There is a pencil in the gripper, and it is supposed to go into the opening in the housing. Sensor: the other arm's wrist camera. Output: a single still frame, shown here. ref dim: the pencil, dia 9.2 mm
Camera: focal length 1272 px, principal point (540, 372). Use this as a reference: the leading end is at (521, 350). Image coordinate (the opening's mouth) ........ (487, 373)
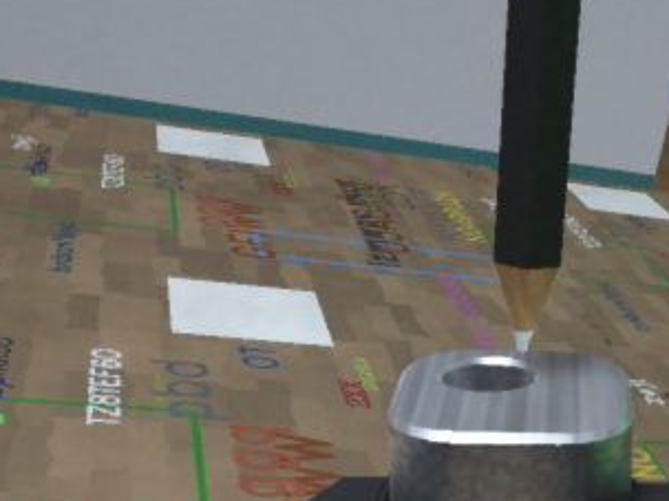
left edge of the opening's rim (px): (441, 373)
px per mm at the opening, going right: 8.3
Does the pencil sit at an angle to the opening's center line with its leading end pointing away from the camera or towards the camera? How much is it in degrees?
0.9 degrees away
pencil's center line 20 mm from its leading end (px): (532, 188)
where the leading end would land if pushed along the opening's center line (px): (521, 370)
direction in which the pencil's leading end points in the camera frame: [-0.07, 0.94, 0.35]
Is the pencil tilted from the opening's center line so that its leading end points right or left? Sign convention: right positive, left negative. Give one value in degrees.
-3.3
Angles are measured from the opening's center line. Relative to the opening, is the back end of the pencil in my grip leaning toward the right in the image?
Yes
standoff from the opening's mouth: 2.5 mm
